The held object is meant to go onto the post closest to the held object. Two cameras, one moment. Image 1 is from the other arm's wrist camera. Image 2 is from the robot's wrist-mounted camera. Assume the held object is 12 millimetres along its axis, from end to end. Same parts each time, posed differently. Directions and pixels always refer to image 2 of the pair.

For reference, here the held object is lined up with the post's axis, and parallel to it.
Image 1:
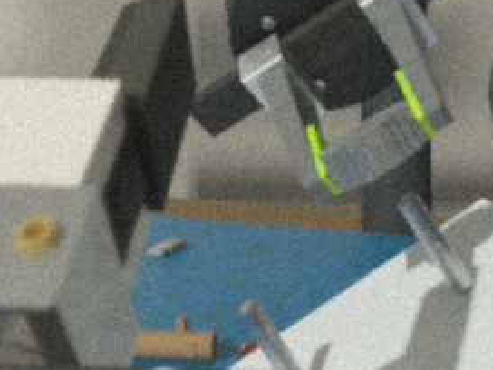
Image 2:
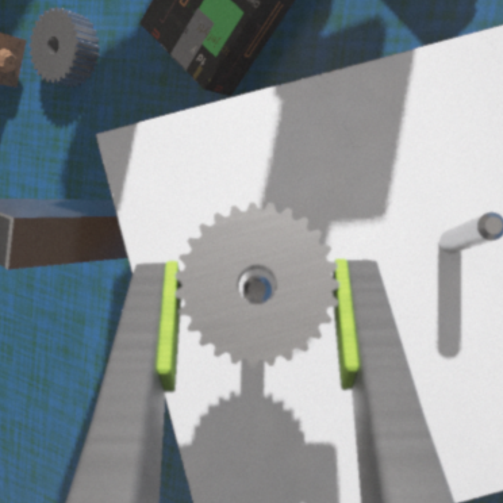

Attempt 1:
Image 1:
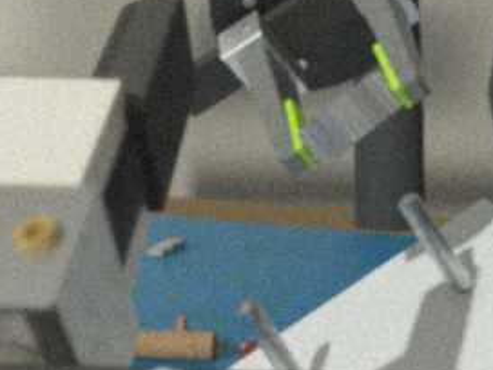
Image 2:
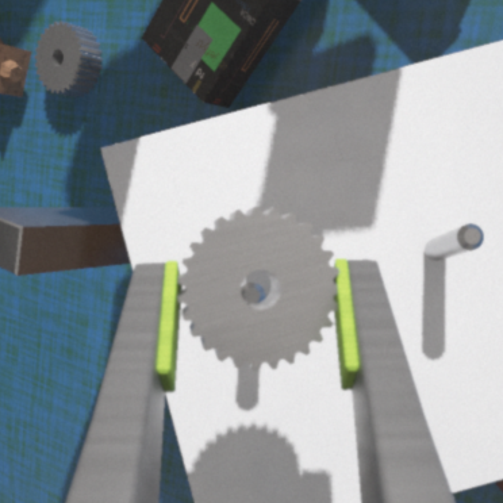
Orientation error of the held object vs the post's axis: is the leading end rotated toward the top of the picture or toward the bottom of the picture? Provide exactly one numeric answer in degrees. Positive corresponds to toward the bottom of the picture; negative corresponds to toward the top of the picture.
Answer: -6
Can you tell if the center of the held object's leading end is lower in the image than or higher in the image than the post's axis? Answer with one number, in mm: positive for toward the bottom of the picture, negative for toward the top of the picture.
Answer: -1.5
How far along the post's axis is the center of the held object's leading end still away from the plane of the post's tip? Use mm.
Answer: 22.4 mm

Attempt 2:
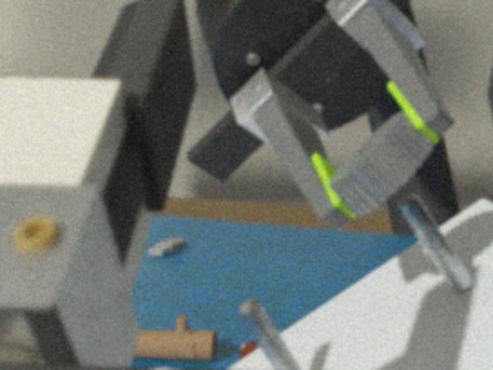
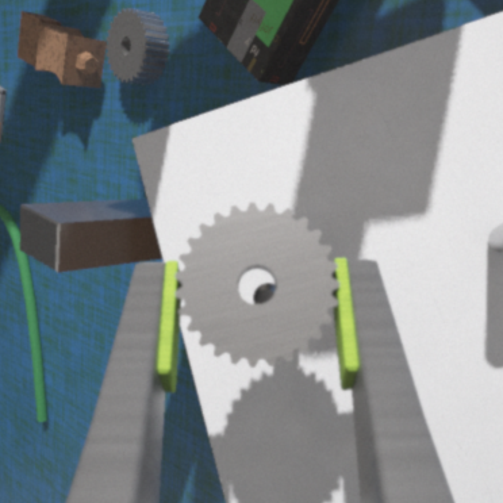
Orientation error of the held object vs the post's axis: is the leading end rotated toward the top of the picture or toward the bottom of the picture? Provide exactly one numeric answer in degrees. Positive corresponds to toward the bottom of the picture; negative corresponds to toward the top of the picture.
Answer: 2
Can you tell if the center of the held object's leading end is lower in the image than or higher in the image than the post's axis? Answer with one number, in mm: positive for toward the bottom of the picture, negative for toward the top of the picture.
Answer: -2.3
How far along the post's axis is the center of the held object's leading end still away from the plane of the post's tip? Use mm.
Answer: 6.9 mm
